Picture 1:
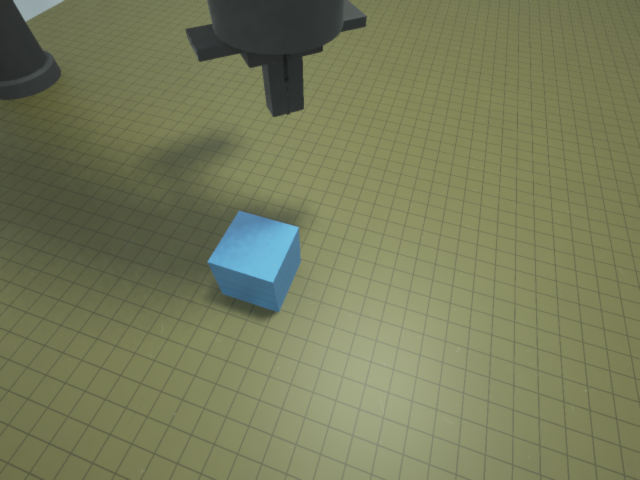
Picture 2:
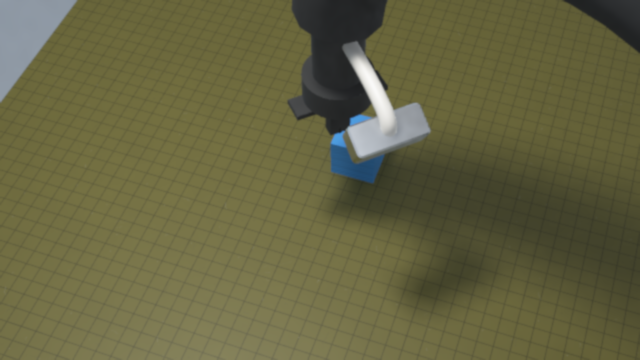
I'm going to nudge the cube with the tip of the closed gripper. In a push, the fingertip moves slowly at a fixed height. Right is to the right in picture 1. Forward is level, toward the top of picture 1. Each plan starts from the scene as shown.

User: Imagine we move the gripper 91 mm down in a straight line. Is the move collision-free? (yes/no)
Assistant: yes

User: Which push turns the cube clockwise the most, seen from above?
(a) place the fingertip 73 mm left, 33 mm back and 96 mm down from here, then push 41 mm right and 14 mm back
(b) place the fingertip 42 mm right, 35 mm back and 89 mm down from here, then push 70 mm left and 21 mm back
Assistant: (a)

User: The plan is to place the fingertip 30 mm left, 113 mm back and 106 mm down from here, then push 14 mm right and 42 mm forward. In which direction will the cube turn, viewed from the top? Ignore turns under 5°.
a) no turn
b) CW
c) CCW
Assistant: c

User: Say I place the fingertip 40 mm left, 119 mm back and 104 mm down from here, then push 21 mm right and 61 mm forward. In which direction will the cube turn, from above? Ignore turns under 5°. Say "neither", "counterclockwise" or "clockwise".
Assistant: counterclockwise

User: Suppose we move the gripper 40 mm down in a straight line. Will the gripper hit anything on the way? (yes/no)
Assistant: no
